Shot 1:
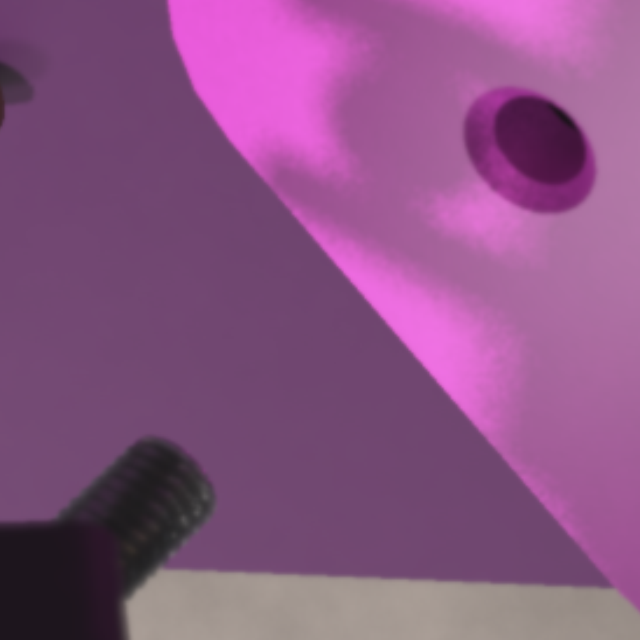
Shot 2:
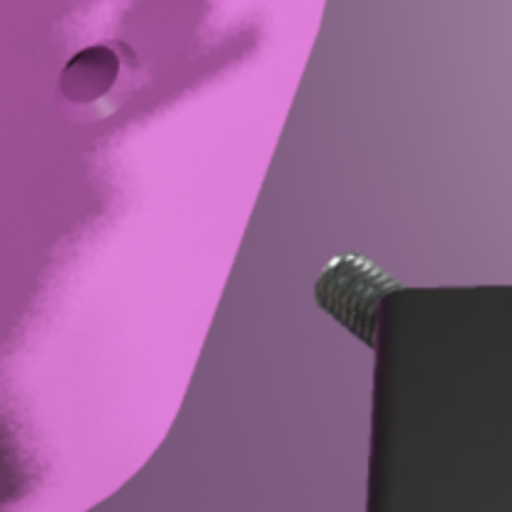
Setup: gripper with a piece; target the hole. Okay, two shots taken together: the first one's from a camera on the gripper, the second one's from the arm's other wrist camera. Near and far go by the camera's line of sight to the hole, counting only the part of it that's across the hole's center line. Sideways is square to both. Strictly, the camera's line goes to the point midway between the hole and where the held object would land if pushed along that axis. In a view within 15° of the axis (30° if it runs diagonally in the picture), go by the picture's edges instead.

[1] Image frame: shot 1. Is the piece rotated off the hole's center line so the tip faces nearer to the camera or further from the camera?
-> nearer

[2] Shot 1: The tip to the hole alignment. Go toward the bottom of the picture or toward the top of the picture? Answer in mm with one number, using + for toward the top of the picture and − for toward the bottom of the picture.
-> -1
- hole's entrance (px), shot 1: x=528, y=151
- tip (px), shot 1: x=175, y=476
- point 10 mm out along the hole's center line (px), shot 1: x=446, y=231
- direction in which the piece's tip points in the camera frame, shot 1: [0.67, -0.55, 0.50]
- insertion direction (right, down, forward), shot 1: [0.66, -0.52, 0.54]
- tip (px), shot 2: x=339, y=279
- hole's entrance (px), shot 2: x=97, y=81
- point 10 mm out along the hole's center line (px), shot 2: x=154, y=130
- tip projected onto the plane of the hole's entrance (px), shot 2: x=105, y=77
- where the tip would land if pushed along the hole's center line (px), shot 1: x=516, y=145

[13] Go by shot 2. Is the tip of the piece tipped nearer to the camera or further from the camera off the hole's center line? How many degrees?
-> 2.0 degrees further
